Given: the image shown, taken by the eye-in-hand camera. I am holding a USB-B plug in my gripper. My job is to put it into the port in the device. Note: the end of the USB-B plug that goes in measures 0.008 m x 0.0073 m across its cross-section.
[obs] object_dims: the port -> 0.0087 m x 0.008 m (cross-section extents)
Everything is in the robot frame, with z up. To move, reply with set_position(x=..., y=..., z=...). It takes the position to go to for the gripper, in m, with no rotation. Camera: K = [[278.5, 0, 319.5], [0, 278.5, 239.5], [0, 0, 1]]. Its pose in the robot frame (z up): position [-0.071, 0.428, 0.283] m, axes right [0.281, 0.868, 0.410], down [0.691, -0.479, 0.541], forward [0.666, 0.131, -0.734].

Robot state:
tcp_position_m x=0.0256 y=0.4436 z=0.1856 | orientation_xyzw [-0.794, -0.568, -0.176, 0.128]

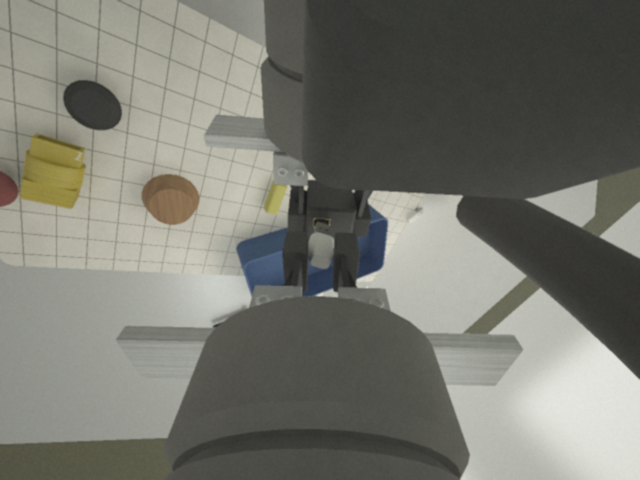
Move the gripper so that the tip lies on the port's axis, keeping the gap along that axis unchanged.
set_position(x=0.0241, y=0.4441, z=0.1857)
